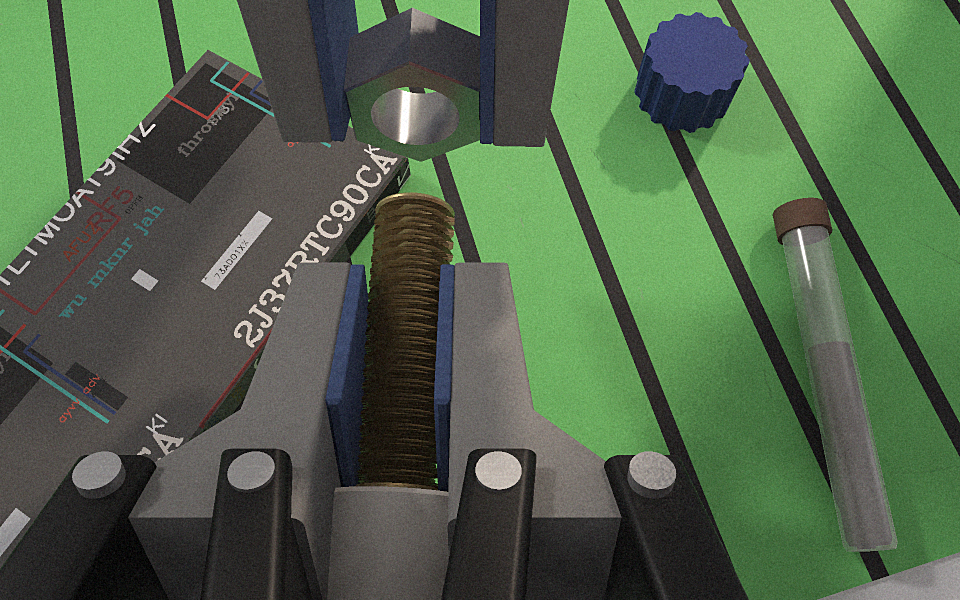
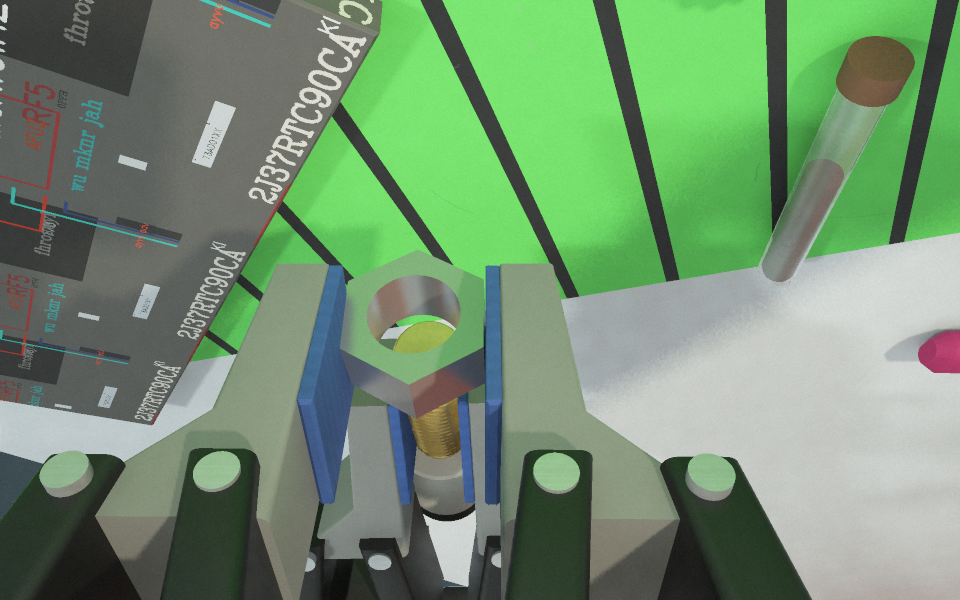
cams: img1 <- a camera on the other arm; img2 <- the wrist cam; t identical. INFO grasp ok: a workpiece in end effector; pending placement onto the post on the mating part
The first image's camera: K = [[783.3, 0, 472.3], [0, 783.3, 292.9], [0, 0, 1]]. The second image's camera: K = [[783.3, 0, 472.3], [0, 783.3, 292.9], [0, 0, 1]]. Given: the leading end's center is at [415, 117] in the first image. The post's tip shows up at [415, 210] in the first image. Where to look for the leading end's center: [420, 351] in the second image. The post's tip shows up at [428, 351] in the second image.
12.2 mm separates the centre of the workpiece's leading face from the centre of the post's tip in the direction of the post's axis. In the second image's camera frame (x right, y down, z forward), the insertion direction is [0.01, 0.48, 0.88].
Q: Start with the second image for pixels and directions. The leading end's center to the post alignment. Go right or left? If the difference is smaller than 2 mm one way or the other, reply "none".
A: none

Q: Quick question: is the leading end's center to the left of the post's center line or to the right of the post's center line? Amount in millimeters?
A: left, 1.3 mm

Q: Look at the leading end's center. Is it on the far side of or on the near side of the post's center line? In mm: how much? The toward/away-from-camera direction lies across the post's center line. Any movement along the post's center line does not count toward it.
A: near side, 5.5 mm

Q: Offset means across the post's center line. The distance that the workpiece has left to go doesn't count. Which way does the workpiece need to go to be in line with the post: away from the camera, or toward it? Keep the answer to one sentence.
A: It needs to go away from the camera.

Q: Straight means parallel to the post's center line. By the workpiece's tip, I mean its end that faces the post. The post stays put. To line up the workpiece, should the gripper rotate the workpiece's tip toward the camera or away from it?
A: Rotate the tip 6.5° away from the camera.

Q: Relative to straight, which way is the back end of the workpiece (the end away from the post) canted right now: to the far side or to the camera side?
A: Far side
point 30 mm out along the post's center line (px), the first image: [426, 42]
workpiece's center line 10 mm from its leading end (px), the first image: [418, 65]
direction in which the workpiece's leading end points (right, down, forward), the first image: [-0.01, 0.89, -0.46]
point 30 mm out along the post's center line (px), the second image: [414, 255]
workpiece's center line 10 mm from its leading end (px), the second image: [413, 313]
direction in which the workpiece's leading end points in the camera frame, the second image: [0.04, 0.58, 0.82]
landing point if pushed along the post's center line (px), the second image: [425, 382]
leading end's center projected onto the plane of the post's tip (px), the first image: [410, 191]
